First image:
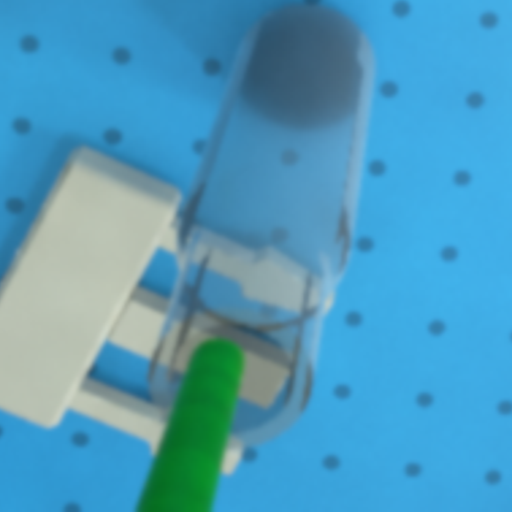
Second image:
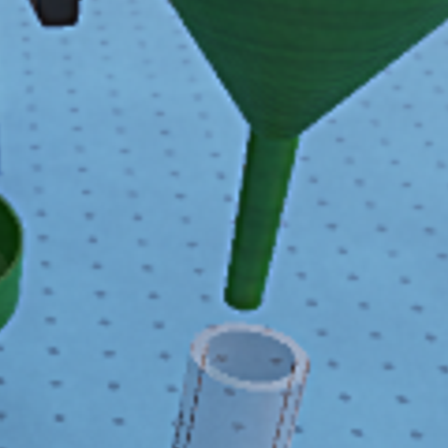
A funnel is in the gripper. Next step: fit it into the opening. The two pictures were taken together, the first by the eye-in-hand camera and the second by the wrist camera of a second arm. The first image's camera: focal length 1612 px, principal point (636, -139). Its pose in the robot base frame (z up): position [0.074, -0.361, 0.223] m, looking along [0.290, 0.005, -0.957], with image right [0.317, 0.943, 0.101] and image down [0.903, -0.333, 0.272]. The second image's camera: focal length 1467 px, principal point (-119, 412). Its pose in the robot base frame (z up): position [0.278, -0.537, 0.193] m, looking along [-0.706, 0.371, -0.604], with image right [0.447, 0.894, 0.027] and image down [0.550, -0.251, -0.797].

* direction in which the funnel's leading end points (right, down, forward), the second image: [0.00, 0.77, 0.64]
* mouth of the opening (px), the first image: (230, 379)
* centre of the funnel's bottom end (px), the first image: (217, 361)
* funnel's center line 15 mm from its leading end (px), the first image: (187, 465)
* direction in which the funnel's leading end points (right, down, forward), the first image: [-0.07, -0.31, 0.95]
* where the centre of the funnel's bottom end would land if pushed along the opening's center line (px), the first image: (225, 330)
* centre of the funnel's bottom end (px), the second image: (242, 300)
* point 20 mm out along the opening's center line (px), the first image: (199, 511)
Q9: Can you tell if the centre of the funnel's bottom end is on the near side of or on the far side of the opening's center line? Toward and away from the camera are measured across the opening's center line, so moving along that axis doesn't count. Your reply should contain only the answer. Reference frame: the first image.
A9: near side
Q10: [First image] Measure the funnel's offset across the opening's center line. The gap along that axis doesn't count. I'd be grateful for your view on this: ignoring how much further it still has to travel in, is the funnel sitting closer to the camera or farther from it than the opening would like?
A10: closer
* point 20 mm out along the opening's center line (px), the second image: (277, 228)
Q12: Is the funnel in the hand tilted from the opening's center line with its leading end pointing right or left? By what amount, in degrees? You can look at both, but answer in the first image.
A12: 1° right
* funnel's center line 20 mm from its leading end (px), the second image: (267, 173)
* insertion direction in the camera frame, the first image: [-0.10, -0.27, 0.96]
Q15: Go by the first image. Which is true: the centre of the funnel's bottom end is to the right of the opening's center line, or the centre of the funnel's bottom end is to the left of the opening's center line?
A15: left
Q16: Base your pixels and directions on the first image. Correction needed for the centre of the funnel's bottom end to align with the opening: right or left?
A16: right
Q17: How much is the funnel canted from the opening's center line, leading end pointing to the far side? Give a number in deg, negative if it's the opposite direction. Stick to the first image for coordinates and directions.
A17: -2
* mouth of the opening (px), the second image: (249, 355)
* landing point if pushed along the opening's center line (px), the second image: (235, 333)
